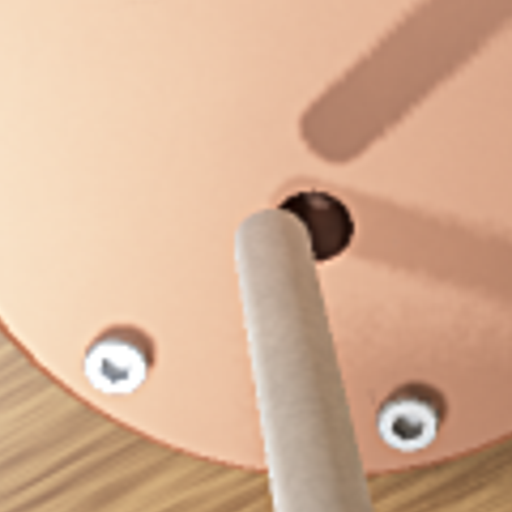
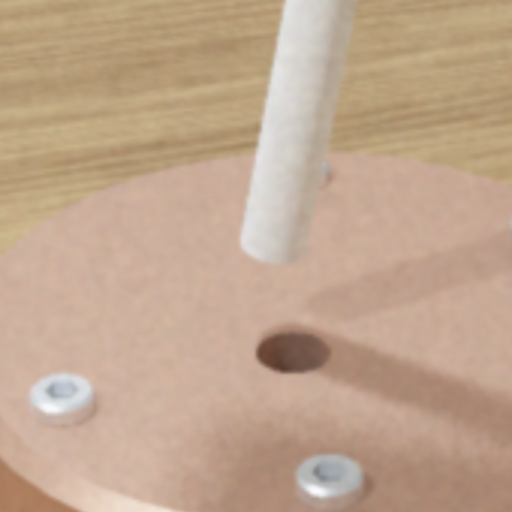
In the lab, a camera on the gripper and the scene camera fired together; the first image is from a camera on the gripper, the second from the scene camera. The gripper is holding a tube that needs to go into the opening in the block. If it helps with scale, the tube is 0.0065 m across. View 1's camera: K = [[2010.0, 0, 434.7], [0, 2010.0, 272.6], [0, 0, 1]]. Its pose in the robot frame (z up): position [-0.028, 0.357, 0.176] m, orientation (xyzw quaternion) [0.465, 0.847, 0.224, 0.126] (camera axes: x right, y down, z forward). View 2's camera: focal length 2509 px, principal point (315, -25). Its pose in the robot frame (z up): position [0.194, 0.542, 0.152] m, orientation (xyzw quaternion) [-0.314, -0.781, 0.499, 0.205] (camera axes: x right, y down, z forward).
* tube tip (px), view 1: (271, 242)
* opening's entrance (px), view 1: (313, 226)
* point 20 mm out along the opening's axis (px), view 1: (298, 343)
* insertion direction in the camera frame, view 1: [0.01, -0.50, 0.87]
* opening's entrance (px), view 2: (293, 352)
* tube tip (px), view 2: (273, 246)
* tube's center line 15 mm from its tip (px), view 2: (300, 110)
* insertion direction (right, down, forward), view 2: [-0.01, 0.91, 0.42]
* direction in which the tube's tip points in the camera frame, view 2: [-0.17, 0.90, 0.40]
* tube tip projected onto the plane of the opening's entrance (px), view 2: (273, 329)
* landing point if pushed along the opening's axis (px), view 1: (279, 191)
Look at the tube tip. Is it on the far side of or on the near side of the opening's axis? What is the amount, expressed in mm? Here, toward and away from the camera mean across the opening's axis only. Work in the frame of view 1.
3.1 mm to the near side
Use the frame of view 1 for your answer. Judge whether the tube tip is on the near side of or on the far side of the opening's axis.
near side
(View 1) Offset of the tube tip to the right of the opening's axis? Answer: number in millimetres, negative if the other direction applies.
-3.4
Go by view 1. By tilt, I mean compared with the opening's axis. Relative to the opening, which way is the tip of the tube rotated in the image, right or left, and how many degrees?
Left, 9 degrees
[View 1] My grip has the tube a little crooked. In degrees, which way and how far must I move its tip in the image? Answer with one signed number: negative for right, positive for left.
-9°
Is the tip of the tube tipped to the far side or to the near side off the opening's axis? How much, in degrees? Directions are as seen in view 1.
4 degrees to the far side
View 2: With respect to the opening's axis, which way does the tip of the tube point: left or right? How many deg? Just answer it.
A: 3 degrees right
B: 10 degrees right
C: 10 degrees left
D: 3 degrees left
C
